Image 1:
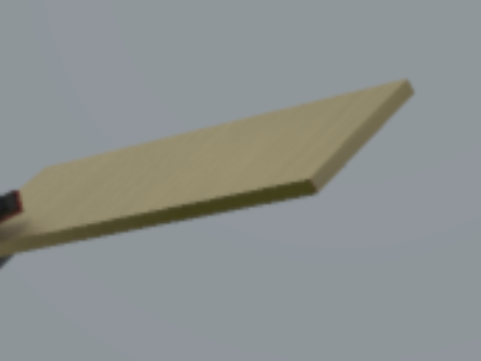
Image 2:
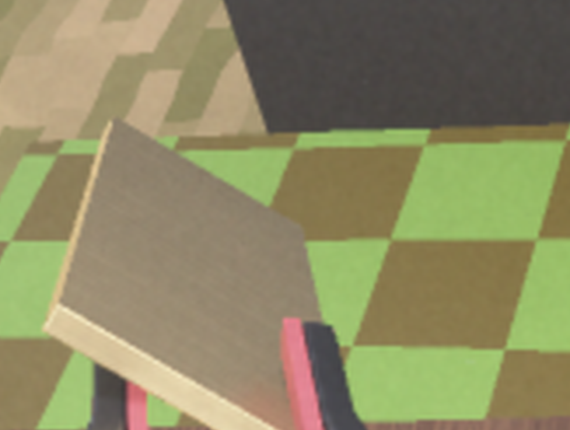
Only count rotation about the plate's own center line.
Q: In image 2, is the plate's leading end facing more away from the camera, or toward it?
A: Away
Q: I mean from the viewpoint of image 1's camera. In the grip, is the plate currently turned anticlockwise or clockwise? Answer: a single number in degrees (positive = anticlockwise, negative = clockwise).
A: 31
